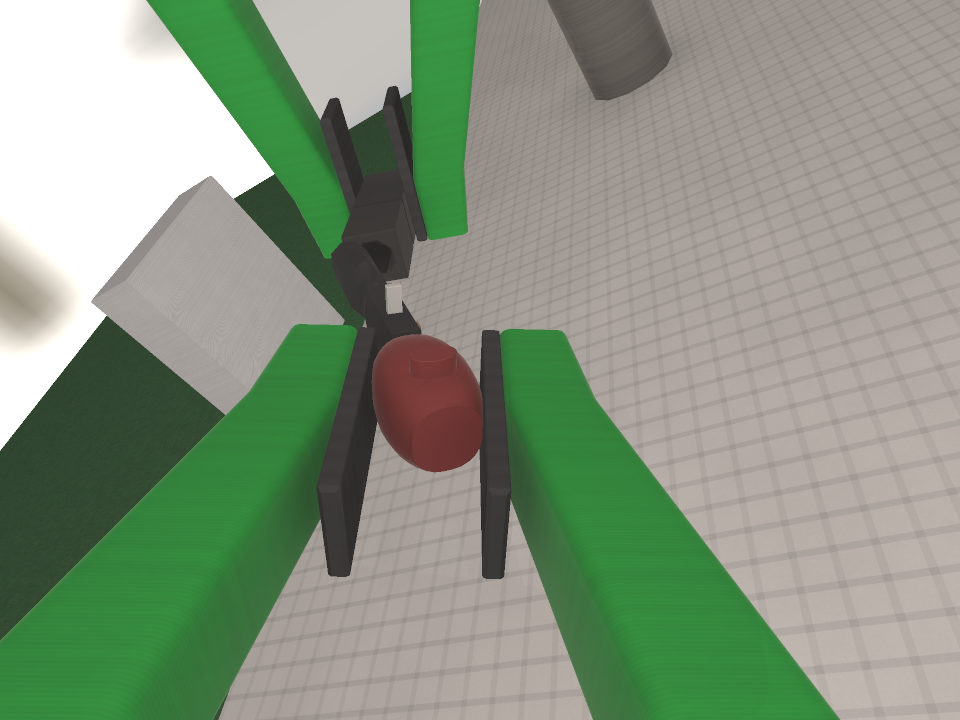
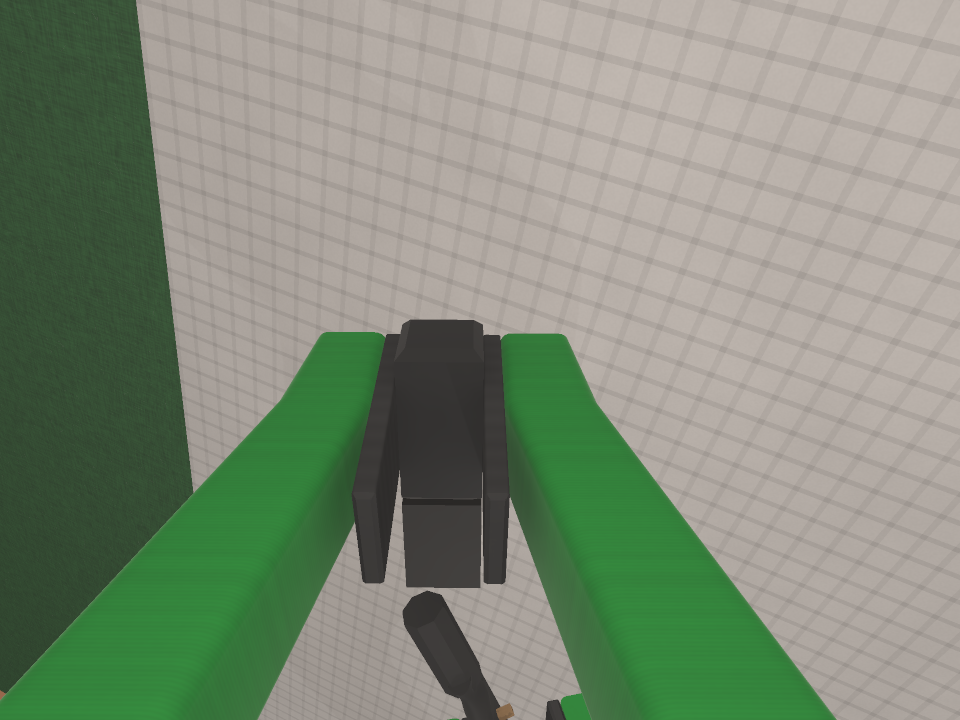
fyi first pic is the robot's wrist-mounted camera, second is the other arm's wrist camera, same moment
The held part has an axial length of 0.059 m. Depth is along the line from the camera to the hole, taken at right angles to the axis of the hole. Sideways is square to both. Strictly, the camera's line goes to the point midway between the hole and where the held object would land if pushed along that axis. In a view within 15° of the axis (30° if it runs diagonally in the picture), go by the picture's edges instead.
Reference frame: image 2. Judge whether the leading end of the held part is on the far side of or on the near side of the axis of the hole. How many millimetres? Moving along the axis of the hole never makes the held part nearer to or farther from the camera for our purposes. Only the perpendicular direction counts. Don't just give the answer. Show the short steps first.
Image 2: leading end at (422, 608), hole at (444, 562)
Image 1: leading end at (349, 258), hole at (375, 259)
Let g be the gap along the axis, d the offset away from image 2's camera, and s the offset to the right in image 2
s ≈ -3.7 mm
In image 2 it looks 6.8 mm out along the axis: 0.71 g - 0.7 d - 0.02 s = 6.8
In image 1 it looks 1.2 mm out along the axis: 0.44 g + 0.82 d - 0.37 s = 1.2
Solving: g = 6.1 mm, d = -3.5 mm
So: 3.5 mm to the near side

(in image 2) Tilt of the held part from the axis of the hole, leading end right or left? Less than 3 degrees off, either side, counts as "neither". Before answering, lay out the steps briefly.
Leading end at (422, 608)
20 mm back along its center line: (466, 684)
If it were straight, that would be at (425, 693)
The difference has a component of 40.9 px right
At about 5.93 px/mm, that's 40.9 / 5.93 = 6.9 mm
Its rear end leans asin(6.9 / 20) = 20° that way, so its leading end points left
So: Left

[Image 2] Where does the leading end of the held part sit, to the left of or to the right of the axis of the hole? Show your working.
Leading end at (422, 608), hole at (444, 562)
Gap along the axis ≈ 6.0 mm
Pushed straight in, it lands at (421, 580)
Its miss has a component of 24.1 px left
Scale that way ≈ 6.55 px/mm
Offset = 24.1 / 6.55 = 3.7 mm
So: Left

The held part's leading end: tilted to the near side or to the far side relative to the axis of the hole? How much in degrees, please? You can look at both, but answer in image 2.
1 degree to the near side
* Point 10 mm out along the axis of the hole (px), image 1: (369, 281)
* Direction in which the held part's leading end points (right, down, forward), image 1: [-0.35, -0.50, 0.79]
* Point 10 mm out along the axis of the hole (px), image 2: (445, 608)
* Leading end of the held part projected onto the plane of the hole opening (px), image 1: (353, 245)
